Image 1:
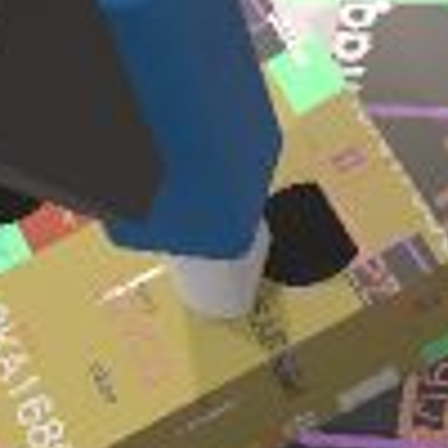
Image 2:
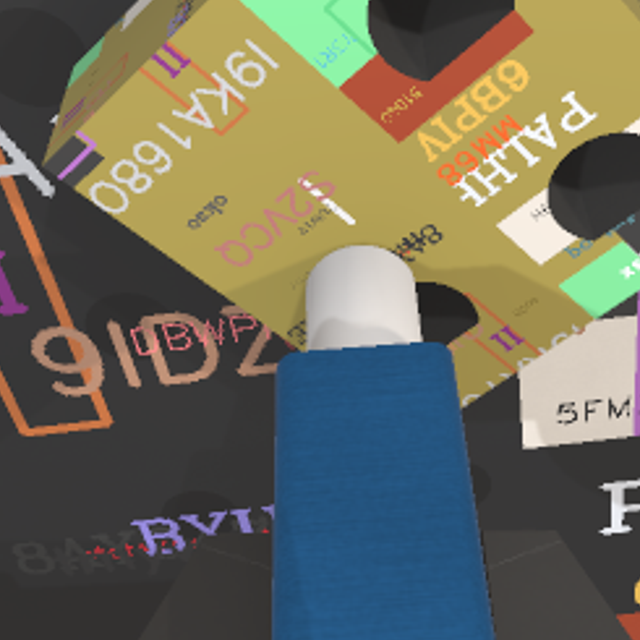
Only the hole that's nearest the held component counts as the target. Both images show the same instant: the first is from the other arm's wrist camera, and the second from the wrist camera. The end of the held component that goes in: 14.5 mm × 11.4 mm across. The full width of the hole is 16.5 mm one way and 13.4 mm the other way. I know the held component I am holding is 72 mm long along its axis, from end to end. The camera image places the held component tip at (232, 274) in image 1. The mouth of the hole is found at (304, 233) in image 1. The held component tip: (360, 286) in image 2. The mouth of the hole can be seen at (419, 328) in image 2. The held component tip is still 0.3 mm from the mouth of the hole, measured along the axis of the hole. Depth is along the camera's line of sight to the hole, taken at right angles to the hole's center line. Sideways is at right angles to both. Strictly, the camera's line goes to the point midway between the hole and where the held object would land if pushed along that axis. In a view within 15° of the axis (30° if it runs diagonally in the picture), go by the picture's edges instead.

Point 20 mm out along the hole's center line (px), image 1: (276, 153)
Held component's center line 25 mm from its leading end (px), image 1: (190, 173)
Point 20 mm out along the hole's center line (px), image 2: (430, 434)
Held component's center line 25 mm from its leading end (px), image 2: (369, 422)
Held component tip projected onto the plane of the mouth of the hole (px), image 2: (360, 285)
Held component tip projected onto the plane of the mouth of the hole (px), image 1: (232, 275)

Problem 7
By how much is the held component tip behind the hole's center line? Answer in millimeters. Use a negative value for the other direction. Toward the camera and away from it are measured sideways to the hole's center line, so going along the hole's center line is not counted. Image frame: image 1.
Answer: -1.9

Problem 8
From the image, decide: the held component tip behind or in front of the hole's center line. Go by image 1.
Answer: In front

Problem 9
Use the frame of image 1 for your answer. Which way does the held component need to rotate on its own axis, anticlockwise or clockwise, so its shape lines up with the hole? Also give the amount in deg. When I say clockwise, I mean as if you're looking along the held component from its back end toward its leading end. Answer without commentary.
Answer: 40 deg anticlockwise

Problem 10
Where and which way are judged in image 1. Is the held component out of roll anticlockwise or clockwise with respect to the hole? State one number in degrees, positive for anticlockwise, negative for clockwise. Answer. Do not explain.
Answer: -40

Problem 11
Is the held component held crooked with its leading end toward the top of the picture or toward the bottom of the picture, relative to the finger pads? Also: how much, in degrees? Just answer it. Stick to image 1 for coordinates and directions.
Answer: 2 deg down

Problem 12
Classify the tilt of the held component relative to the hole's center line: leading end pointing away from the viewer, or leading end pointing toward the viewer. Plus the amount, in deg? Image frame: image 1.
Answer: 1 deg toward

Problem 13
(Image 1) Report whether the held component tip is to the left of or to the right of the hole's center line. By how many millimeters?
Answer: 11.2 mm left

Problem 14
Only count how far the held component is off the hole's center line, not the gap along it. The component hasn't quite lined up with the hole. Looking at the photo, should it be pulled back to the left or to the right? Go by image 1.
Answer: It should be pulled back to the right.

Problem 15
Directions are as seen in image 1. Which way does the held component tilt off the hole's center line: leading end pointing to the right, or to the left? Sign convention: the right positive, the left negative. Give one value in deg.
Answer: -1

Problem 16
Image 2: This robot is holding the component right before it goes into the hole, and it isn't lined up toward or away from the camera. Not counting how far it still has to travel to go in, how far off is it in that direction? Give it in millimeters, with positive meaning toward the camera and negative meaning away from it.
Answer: +8.4 mm

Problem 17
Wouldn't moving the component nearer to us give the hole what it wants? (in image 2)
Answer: No
